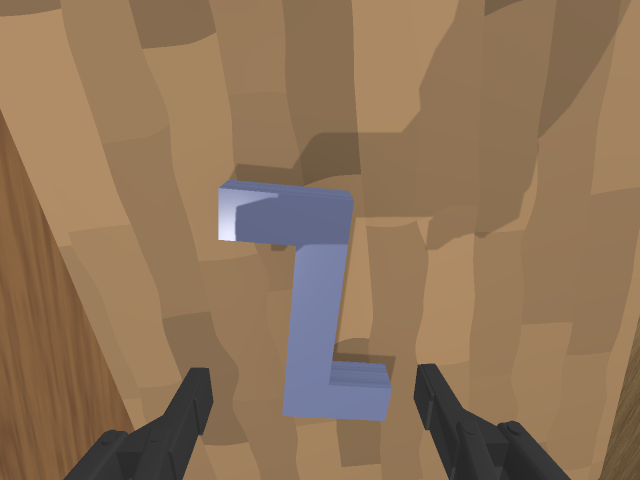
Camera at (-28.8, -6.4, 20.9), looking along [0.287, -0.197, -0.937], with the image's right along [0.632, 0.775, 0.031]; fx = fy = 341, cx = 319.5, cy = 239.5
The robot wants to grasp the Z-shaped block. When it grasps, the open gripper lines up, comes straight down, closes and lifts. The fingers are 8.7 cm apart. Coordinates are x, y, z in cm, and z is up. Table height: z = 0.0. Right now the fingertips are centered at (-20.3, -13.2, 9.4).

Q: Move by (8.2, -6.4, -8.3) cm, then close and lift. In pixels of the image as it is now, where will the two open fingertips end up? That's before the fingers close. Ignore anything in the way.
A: (258, 411) and (372, 409)

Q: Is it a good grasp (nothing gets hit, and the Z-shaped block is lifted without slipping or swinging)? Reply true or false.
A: false

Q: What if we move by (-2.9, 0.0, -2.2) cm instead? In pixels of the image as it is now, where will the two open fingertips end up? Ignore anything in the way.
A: (179, 312) and (367, 309)

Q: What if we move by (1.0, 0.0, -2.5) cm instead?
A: (239, 359) and (411, 357)

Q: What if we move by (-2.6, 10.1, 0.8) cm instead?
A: (369, 192) and (632, 192)

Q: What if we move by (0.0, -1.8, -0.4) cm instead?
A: (185, 399) and (380, 395)

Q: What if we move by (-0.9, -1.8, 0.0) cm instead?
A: (166, 393) and (369, 389)

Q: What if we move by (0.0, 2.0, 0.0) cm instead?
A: (245, 360) and (454, 356)

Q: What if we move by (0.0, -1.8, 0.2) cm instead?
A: (180, 410) and (382, 406)

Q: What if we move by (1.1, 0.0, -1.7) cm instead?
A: (238, 372) and (417, 369)
